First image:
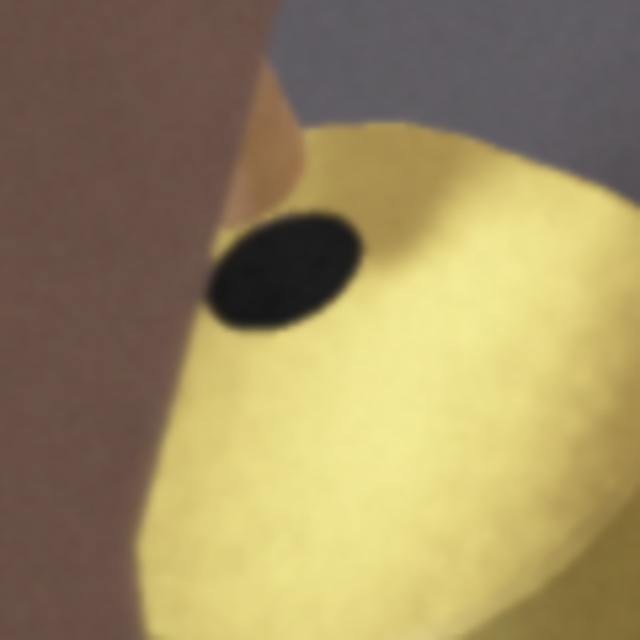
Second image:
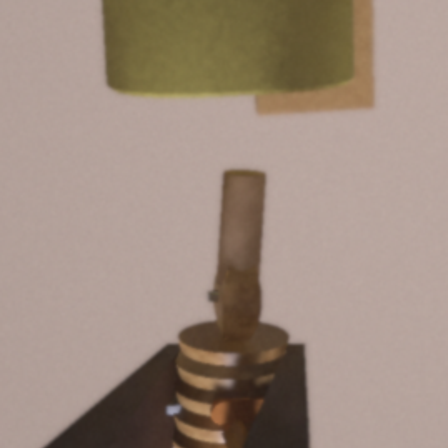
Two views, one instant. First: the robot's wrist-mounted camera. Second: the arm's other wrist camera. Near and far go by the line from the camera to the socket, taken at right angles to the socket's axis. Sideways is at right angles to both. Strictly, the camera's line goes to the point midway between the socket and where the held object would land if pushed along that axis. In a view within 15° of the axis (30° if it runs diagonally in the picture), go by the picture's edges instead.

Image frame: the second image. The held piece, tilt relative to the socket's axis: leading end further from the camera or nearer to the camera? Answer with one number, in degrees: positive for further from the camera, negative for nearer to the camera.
4
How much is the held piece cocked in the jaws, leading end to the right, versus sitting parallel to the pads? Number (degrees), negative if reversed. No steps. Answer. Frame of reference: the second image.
4
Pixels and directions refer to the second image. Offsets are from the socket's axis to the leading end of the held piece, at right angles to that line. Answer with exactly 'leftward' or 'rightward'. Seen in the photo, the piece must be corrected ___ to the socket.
rightward
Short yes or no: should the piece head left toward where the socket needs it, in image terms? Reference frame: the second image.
No
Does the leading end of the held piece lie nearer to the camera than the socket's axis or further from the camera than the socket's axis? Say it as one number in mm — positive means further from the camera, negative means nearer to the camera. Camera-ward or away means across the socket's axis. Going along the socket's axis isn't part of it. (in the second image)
-3.3
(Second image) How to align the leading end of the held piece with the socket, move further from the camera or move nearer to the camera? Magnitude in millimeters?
3.3 mm further
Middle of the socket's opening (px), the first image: (284, 270)
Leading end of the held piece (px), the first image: (234, 172)
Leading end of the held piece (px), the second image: (244, 172)
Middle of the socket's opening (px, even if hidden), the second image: (273, 77)
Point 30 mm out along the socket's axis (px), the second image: (279, 297)
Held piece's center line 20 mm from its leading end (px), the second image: (235, 325)
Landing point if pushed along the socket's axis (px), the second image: (241, 81)
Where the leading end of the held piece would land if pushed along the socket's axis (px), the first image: (325, 347)
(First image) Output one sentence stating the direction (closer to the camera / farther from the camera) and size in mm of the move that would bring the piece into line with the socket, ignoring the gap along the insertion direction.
Move it 5.1 mm farther from the camera.
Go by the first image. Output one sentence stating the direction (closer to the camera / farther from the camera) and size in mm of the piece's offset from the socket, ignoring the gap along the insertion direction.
The piece is 5.1 mm closer to the camera.
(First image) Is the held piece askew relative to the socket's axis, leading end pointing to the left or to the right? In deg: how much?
0 degrees
